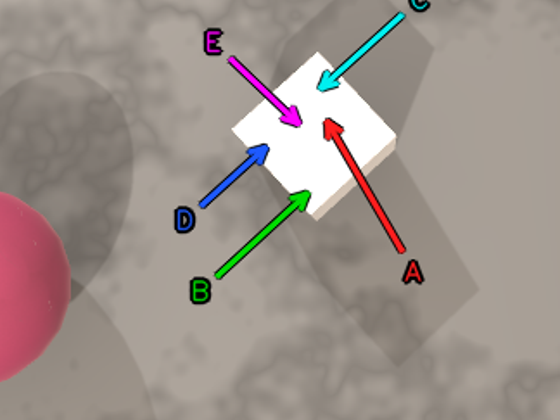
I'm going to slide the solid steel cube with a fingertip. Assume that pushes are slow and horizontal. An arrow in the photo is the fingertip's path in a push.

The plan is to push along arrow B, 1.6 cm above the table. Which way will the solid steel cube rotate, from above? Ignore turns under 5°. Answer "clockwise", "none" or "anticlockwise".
anticlockwise
